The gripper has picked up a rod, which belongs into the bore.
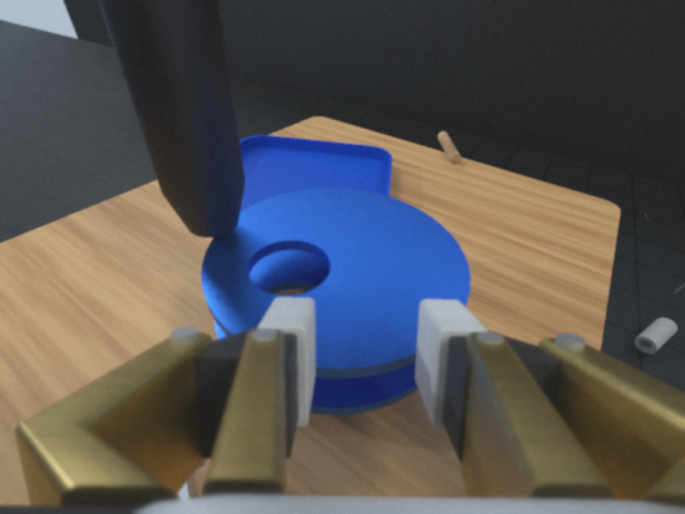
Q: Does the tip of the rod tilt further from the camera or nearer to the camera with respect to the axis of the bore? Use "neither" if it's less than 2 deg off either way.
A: neither
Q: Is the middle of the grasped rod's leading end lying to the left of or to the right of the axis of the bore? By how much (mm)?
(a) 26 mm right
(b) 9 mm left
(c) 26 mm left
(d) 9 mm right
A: c
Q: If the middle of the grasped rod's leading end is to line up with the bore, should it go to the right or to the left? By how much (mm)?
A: 26 mm right
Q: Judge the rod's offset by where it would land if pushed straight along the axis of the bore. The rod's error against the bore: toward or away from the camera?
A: Away
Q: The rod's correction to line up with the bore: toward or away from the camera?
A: Toward
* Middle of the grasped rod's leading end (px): (213, 223)
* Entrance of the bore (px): (289, 265)
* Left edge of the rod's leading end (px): (187, 226)
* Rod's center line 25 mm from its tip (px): (200, 168)
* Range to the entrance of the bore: 13.5 cm
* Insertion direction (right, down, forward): [-0.04, 0.76, 0.65]
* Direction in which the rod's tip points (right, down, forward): [-0.05, 0.76, 0.65]
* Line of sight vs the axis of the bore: 48 deg
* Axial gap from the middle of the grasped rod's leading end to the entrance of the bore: 4 mm
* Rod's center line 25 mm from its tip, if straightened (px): (200, 168)
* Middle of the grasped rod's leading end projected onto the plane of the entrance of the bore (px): (215, 230)
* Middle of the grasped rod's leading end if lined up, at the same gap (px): (288, 257)
